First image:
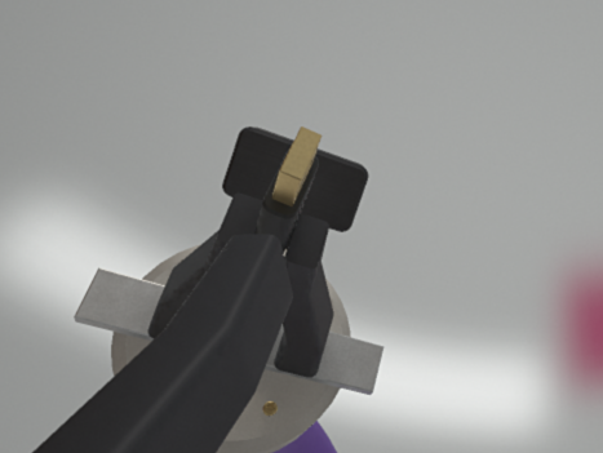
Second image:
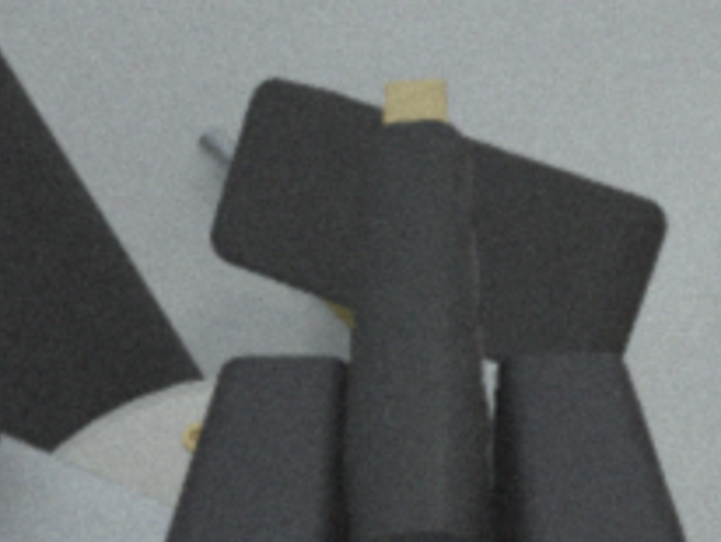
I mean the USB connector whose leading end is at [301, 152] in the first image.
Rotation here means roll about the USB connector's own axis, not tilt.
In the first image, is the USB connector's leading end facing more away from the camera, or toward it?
toward
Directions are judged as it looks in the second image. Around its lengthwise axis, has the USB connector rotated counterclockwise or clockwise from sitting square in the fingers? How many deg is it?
4.4° counterclockwise
